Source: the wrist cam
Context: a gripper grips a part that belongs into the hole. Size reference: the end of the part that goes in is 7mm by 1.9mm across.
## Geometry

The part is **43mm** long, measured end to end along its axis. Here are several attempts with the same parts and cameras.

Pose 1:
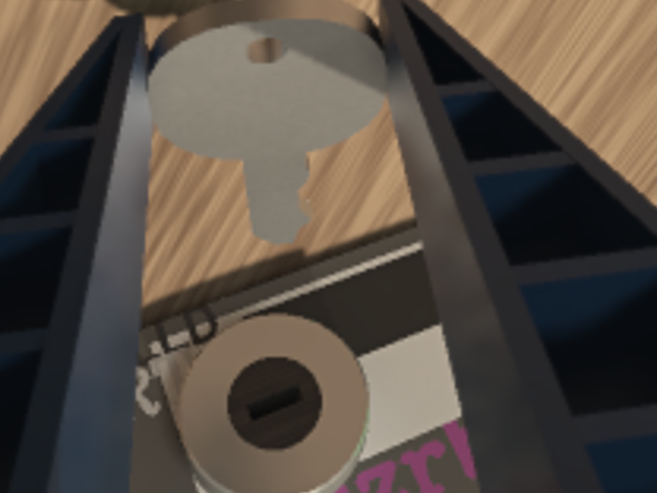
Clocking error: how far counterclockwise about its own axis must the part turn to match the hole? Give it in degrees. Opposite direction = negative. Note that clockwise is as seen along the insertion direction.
+17

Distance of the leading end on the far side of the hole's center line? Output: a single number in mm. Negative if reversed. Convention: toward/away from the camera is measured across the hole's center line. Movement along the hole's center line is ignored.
0.0

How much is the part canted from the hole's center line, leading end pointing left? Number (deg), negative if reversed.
-4

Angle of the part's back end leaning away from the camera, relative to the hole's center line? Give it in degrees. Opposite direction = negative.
-3

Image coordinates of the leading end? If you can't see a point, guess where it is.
[283, 236]

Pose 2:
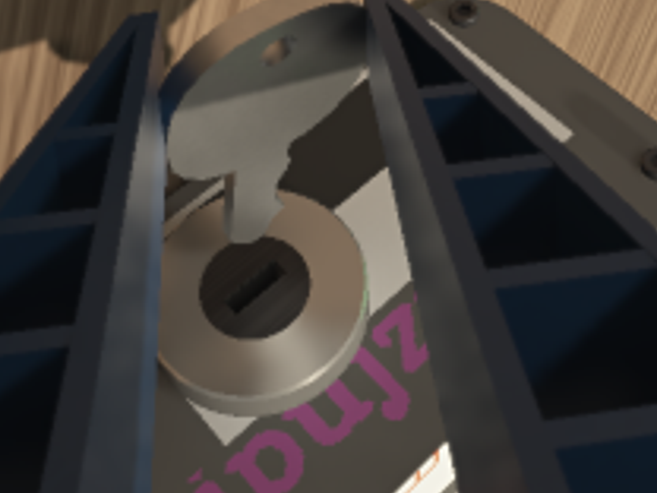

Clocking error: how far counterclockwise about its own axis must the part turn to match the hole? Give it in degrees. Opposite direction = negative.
+8

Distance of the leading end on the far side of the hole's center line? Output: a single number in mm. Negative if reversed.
+3.5

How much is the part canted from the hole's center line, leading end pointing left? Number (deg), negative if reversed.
+7

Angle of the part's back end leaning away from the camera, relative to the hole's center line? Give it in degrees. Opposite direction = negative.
-5

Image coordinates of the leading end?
[252, 232]

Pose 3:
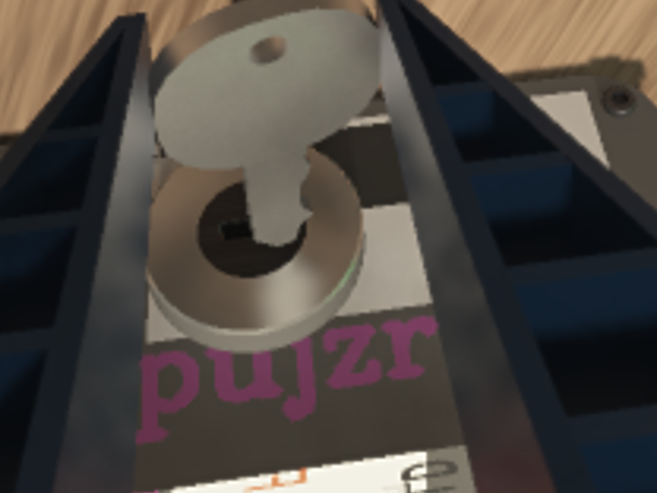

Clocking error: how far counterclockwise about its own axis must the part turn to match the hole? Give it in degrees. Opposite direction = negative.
-13

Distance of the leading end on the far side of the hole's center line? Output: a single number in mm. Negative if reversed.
-3.3

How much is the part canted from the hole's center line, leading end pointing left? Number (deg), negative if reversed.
+1

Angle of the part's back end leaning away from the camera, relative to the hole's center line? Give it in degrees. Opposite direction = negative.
-3

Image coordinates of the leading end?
[283, 236]

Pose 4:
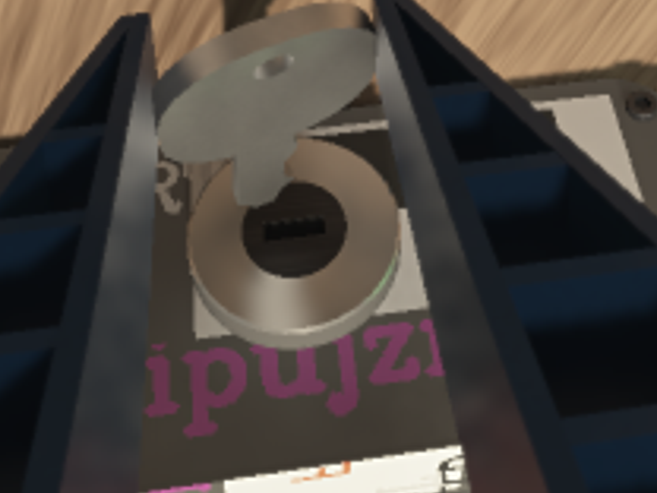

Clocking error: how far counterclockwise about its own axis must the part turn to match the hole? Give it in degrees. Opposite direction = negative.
-17

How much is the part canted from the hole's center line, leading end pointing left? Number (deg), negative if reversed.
+3

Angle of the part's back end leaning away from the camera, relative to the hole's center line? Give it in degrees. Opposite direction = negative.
-11

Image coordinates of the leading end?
[263, 195]

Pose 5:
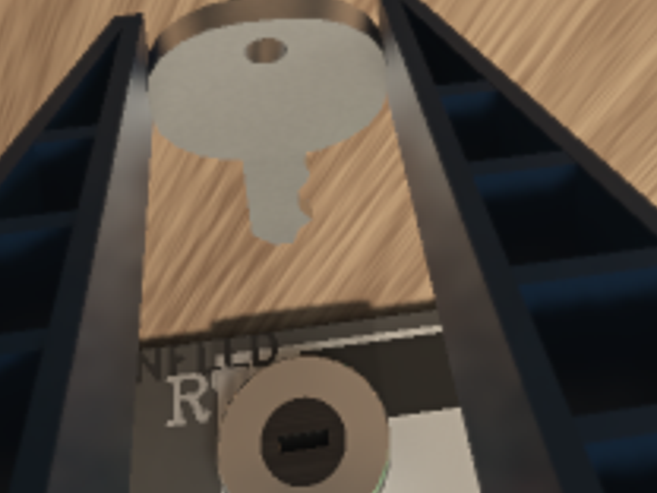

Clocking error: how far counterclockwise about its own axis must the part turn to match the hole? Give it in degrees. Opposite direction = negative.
0

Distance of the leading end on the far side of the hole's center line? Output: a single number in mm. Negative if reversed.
0.0

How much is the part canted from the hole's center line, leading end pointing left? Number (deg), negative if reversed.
0

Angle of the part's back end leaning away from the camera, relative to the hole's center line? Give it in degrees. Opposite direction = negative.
0

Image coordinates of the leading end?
[283, 236]
